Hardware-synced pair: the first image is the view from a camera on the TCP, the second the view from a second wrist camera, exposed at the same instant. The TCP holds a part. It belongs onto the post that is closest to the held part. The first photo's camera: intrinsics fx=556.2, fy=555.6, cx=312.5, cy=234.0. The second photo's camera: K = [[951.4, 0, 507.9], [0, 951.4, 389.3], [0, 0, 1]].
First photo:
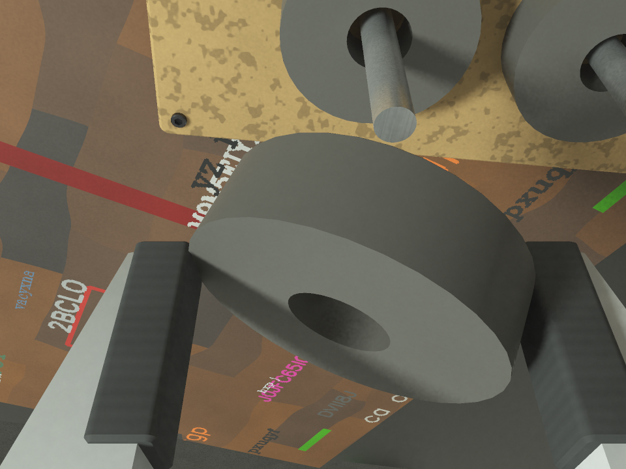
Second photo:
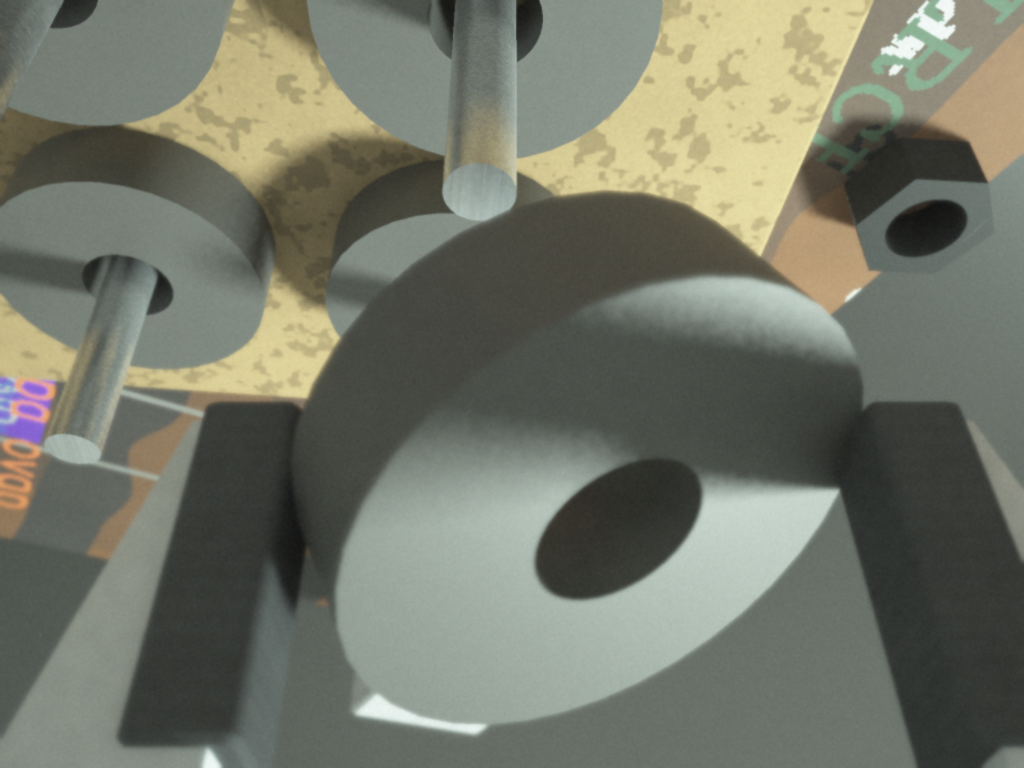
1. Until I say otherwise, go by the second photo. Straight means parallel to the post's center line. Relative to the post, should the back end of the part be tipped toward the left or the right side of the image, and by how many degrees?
Toward the left side, 24 degrees
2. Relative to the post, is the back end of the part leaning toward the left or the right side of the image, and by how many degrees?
Toward the right side, 24 degrees
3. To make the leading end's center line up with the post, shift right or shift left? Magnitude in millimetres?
6 mm left
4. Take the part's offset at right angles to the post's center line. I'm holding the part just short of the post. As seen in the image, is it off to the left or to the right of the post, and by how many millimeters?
To the right, 6 mm
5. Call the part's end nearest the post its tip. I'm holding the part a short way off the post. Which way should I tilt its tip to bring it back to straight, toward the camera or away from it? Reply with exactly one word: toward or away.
toward
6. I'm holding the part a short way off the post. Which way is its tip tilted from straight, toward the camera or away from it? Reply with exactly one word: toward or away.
away
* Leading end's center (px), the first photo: (372, 244)
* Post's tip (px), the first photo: (395, 125)
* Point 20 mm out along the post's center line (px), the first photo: (409, 204)
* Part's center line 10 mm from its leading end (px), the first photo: (345, 307)
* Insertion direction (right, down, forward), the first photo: [0.00, -0.72, 0.70]
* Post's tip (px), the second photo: (479, 192)
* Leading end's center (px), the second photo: (546, 427)
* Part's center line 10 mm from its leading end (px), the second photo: (605, 510)
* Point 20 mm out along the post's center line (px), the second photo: (474, 348)
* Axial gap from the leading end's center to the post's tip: 28 mm
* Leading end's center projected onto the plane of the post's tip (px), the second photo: (540, 195)
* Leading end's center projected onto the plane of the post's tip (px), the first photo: (359, 123)
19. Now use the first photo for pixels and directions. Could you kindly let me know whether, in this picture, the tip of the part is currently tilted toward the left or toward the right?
The tip is tilted toward the right.
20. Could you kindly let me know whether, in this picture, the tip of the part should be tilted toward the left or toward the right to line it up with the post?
The tip should be tilted toward the left.
